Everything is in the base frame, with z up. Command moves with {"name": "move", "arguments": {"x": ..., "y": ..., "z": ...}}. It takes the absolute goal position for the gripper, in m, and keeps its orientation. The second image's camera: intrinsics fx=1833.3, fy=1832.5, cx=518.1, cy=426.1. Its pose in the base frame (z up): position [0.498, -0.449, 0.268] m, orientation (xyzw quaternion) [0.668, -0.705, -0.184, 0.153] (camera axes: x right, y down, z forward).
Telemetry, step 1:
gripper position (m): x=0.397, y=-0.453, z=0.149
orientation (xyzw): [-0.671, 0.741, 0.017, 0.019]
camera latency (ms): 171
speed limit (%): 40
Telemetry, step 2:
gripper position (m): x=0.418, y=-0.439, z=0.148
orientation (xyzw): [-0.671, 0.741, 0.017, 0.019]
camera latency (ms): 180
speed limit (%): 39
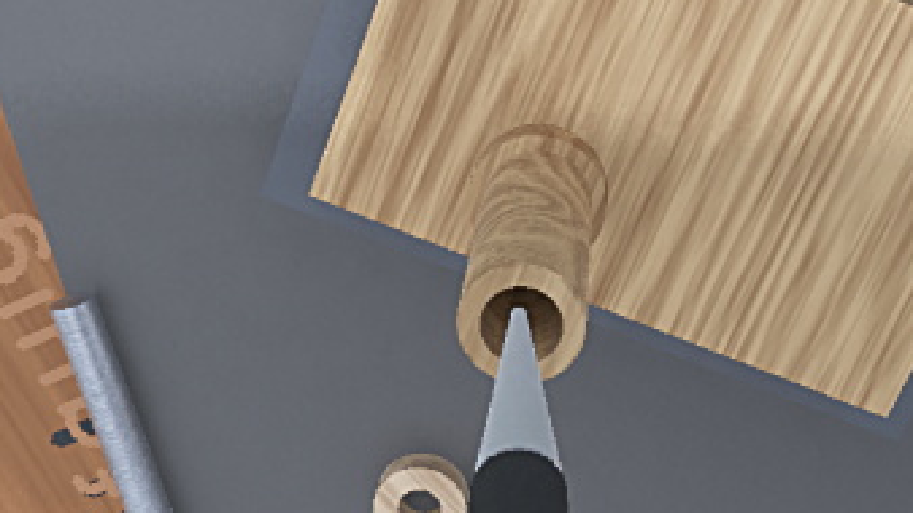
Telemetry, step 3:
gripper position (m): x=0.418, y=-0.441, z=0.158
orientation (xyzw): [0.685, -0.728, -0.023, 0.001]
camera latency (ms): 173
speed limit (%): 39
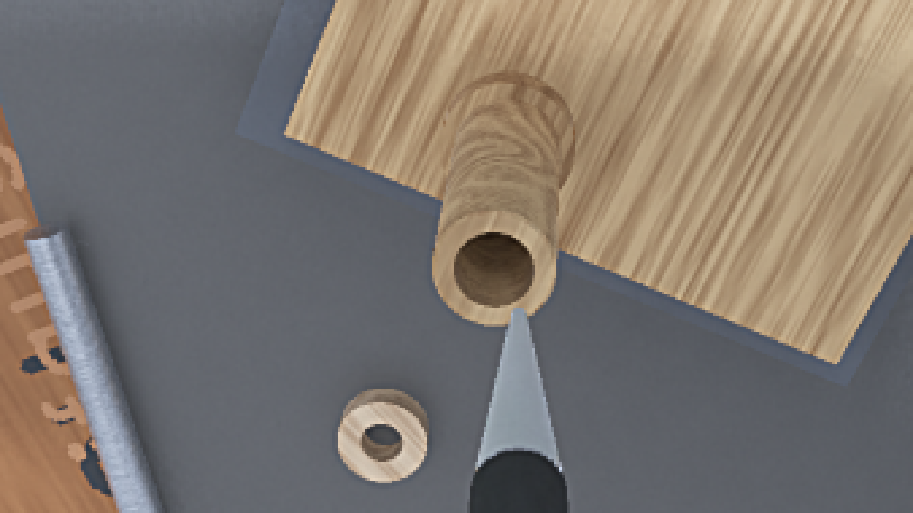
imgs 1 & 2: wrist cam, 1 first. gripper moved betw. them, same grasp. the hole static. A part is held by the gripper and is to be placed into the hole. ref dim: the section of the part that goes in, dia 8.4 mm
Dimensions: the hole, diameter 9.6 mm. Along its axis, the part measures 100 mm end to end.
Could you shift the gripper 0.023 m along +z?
{"name": "move", "arguments": {"x": 0.418, "y": -0.441, "z": 0.181}}
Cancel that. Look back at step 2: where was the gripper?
x=0.418, y=-0.439, z=0.148
